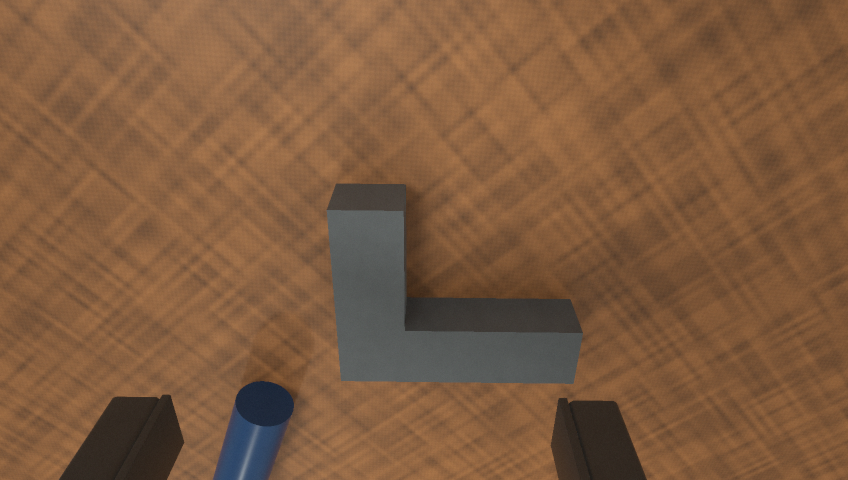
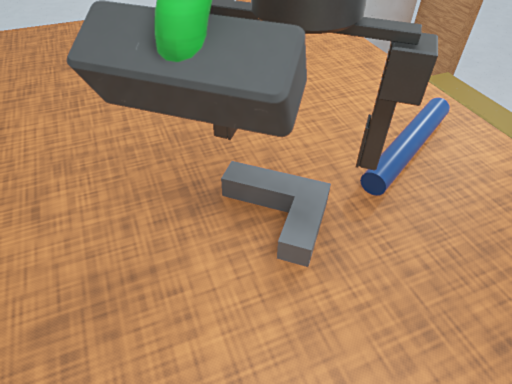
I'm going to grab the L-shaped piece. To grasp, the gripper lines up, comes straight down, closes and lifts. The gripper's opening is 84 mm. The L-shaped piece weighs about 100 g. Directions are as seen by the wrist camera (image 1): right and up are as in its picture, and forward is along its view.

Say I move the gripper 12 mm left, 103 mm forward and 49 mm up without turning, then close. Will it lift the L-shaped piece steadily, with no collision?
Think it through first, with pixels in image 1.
Open fingertips: (259, 216) and (466, 218)
Their height above the table: 10 mm
Way in: clear.
The fingers overlap it by 14 mm from their tips.
Width at the pads: 28 mm
Once gripped, the pads press on it head-on.
Weight: about 100 g
Center of mass: (428, 312), 52 mm horizontally from the middle of where it's gripped
The pads can hold that.
Answer: Yes

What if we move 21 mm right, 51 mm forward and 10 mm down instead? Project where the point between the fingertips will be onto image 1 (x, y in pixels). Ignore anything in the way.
(448, 399)

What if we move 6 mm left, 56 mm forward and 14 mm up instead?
(366, 321)

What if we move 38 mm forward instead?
(378, 377)

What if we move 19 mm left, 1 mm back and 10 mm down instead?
(280, 467)

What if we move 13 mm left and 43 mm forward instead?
(337, 374)
